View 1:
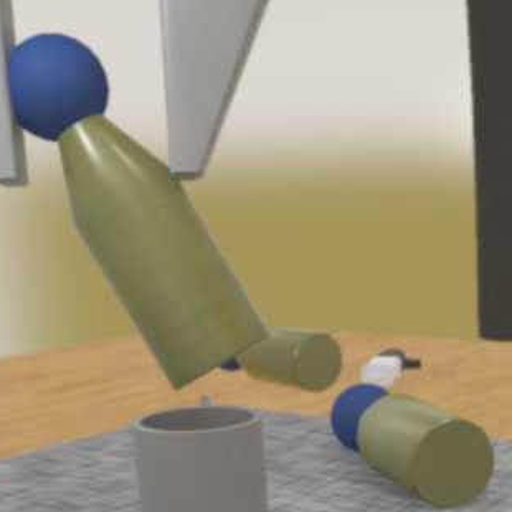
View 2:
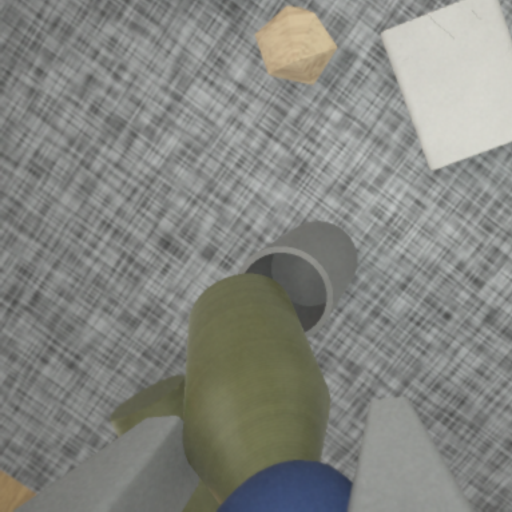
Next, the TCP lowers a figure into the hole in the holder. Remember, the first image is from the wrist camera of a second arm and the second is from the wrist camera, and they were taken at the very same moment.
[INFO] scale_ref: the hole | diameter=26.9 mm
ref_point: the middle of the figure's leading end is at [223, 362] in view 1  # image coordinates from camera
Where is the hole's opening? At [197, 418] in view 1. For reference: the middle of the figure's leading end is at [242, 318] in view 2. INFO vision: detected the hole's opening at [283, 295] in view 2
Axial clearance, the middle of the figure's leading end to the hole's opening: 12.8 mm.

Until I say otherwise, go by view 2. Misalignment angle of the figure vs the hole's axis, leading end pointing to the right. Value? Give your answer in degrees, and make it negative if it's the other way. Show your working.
Leading end at [242, 318]
50 mm back along its center line: [266, 445]
If it were straight, that would be at [104, 445]
The difference has a component of 138.3 px to the right
At about 5.76 px/mm, that's 138.3 / 5.76 = 24.0 mm
Its rear end leans asin(24.0 / 50) = 29° that way, so its leading end points to the left
Answer: -29
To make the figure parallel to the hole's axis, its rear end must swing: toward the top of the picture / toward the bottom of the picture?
Up
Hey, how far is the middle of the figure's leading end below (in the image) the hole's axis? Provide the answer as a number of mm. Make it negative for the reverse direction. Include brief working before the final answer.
Leading end at [242, 318], hole at [283, 295]
Gap along the axis ≈ 12.8 mm
Pushed straight in, it lands at [261, 300]
Its miss has a component of 5.5 px toward the bottom of the picture
Scale that way ≈ 3.14 px/mm
Offset = 5.5 / 3.14 = 1.8 mm
Answer: +1.8
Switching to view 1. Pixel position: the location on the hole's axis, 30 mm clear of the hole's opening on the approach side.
[188, 291]
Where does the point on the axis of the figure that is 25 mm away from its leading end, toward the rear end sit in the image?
[166, 270]
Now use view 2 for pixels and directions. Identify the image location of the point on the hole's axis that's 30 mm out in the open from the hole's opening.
[237, 341]
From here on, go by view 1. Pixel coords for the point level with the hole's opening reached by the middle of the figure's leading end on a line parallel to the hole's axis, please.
[226, 416]
